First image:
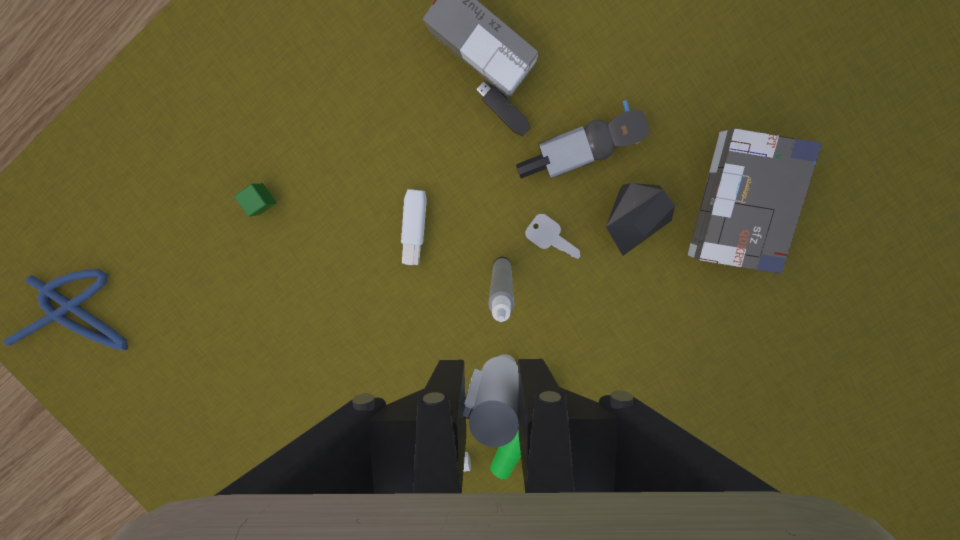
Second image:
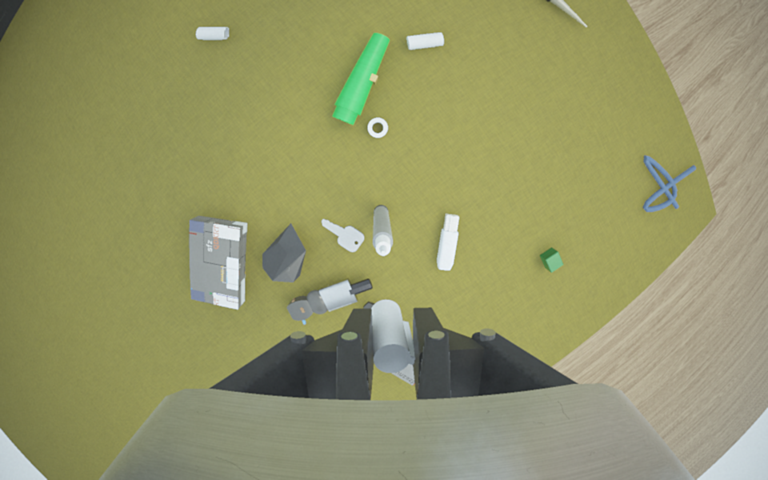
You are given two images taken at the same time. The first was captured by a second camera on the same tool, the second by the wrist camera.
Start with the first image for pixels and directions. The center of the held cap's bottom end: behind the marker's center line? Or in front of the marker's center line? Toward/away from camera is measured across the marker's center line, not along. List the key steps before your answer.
The first image: leading end at (500, 375), marker at (501, 319)
The second image: leading end at (385, 312), marker at (383, 253)
Let g be the gap along the axis, d the offset away from the first image's camera, and s the offset to the right in the first image
s ≈ 0.3 mm
In the first image it looks 17.4 mm out along the axis: 0.31 g + 0.95 d = 17.4
In the second image it looks 24.3 mm out along the axis: 0.3 g - 0.95 d - 0.06 s = 24.3
Solving: g = 68.4 mm, d = -4.0 mm
So: In front

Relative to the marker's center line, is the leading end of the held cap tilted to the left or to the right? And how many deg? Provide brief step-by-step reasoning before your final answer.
Leading end at (500, 375)
30 mm back along its center line: (494, 421)
If it were straight, that would be at (499, 426)
The difference has a component of 5.8 px to the left
At about 4.04 px/mm, that's 5.8 / 4.04 = 1.4 mm
Its rear end leans asin(1.4 / 30) = 3° that way, so its leading end points to the right
So: Right, 3 deg
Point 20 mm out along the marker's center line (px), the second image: (384, 264)
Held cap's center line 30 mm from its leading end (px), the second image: (391, 356)
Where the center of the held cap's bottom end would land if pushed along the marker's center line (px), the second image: (382, 259)
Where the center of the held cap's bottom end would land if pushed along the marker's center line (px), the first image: (501, 311)

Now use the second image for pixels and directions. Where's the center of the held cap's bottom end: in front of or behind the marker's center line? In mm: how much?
Behind, 3.6 mm

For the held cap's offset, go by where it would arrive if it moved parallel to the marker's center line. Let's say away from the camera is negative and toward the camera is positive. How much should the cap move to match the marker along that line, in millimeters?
+3.6 mm
